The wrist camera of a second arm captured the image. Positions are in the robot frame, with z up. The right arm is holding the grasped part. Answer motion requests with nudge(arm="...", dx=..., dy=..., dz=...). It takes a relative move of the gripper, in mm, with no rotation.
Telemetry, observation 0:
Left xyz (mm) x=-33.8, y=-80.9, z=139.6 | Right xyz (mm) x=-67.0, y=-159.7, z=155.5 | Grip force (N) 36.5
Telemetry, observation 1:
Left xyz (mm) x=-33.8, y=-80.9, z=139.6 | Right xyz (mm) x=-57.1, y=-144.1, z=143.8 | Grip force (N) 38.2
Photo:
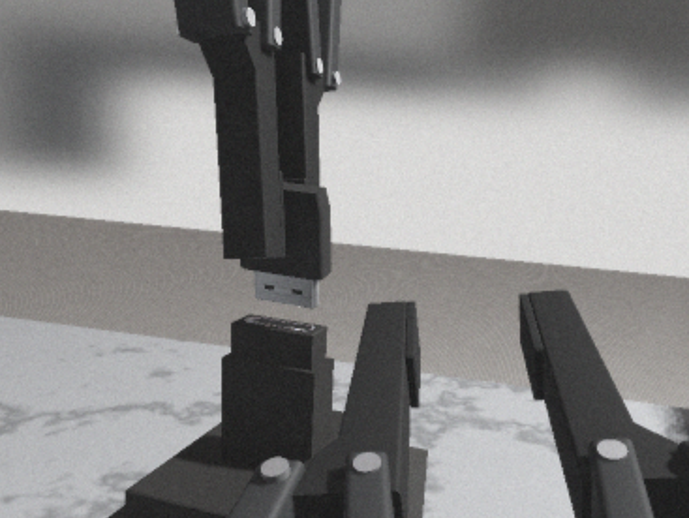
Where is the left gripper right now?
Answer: x=-33.8, y=-80.9, z=139.6
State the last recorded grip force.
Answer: 38.2 N
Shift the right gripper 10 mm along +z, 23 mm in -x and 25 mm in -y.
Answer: nudge(arm="right", dx=-23.0, dy=-25.0, dz=10.0)
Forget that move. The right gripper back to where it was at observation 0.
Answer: nudge(arm="right", dx=-9.9, dy=-15.6, dz=11.7)
